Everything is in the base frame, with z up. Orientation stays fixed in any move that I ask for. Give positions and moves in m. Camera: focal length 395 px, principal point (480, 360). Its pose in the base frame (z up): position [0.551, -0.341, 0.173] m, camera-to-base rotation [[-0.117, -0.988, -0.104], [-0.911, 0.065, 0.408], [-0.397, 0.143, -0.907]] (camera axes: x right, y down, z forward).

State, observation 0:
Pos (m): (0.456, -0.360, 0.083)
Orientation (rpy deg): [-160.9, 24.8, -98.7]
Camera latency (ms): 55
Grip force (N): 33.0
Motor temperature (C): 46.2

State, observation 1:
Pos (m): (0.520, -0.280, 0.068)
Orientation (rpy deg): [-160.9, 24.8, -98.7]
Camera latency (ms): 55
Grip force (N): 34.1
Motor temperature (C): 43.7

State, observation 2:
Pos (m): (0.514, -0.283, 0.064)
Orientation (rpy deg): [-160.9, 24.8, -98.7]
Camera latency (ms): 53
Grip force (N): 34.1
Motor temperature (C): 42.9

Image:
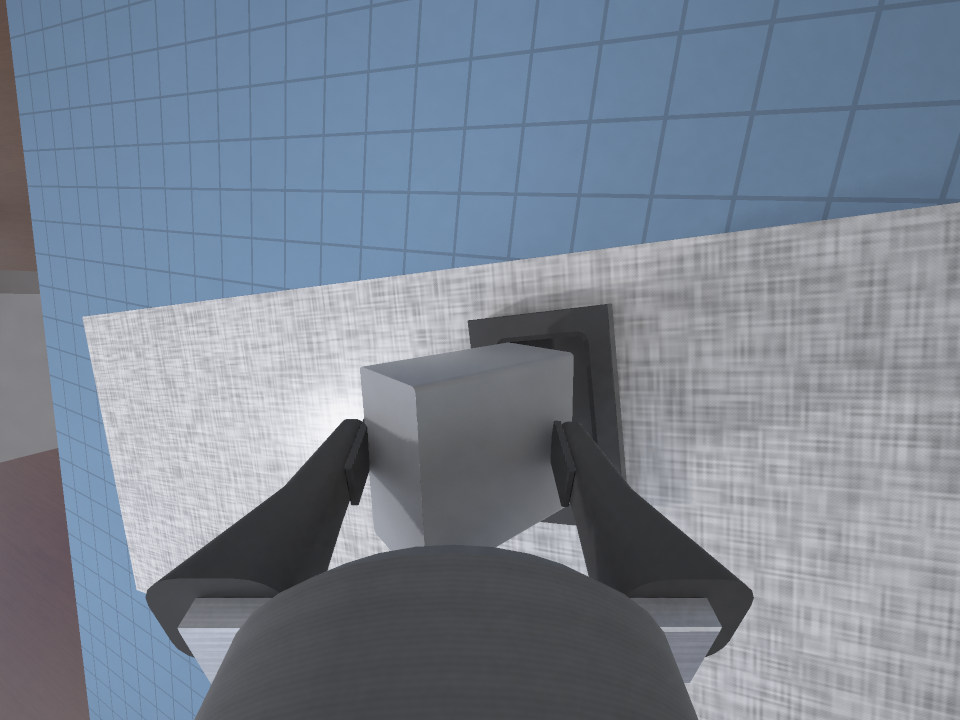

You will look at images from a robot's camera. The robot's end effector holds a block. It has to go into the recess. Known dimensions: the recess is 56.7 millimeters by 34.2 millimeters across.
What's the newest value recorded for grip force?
34.1 N
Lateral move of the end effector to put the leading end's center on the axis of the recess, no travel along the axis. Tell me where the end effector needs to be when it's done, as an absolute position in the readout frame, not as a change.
(0.514, -0.282, 0.064)
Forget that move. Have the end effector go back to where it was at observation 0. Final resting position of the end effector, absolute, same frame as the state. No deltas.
(0.456, -0.360, 0.083)
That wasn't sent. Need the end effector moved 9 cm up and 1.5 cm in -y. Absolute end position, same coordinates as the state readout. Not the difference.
(0.514, -0.298, 0.154)
